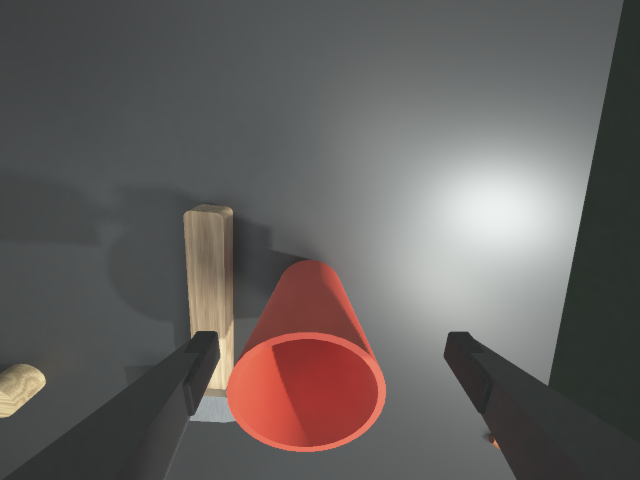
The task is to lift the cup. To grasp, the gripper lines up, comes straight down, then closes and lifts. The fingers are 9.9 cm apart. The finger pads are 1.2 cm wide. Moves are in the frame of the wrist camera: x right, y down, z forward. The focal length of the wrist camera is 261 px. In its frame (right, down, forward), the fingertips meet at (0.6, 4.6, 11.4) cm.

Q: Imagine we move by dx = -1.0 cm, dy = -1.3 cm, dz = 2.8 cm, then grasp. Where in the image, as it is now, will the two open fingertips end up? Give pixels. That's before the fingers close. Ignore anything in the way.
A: (220, 300) and (402, 301)

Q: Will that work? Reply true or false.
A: false

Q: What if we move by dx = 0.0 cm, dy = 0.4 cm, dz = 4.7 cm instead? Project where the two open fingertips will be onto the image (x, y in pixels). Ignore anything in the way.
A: (249, 320) and (408, 320)

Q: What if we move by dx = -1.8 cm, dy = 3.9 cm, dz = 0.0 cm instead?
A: (179, 433) and (405, 431)

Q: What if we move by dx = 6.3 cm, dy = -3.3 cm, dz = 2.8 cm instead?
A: (356, 263) and (535, 264)

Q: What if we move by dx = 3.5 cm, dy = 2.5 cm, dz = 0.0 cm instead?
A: (299, 403) and (522, 401)

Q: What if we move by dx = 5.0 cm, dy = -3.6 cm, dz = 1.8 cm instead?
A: (333, 257) and (525, 259)

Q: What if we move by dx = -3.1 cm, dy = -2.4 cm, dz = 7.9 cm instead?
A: (219, 269) and (353, 270)

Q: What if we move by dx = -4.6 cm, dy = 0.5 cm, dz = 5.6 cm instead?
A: (182, 317) and (334, 317)

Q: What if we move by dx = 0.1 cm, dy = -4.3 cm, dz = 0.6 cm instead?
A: (227, 244) and (442, 246)
